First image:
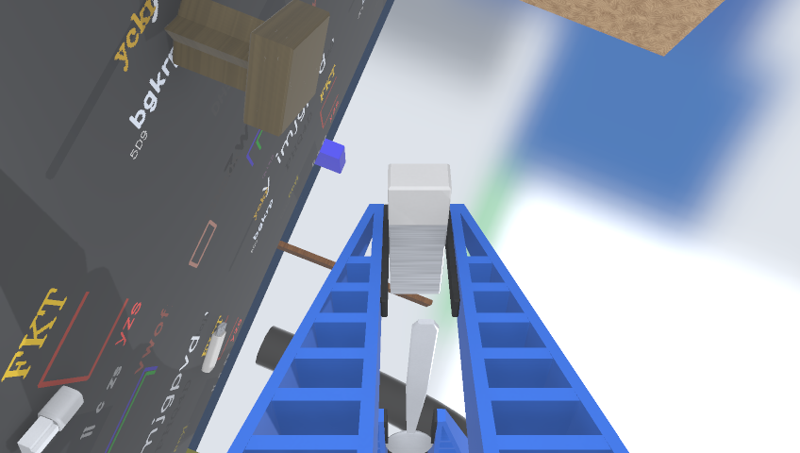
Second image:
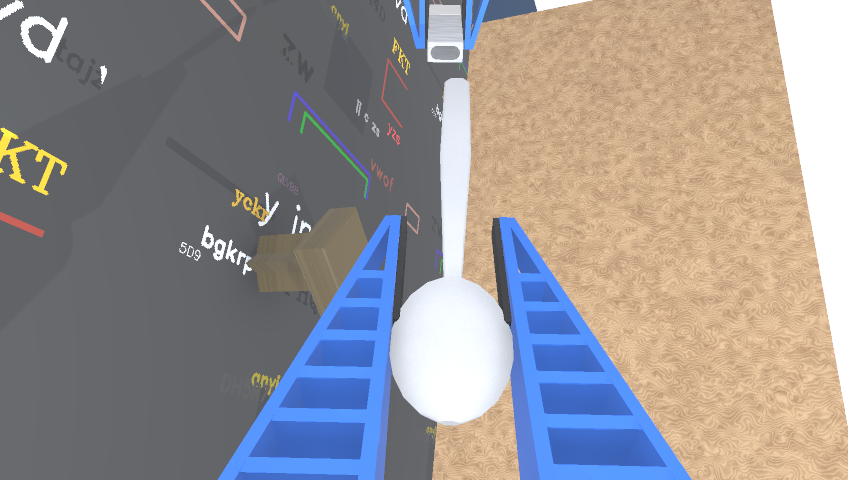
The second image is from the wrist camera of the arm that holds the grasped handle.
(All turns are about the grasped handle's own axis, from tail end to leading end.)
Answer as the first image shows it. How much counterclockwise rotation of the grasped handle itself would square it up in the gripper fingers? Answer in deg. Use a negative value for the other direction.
0.0
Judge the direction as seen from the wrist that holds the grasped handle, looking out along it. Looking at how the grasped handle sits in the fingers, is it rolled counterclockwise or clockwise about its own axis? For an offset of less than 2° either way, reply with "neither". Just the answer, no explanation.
neither
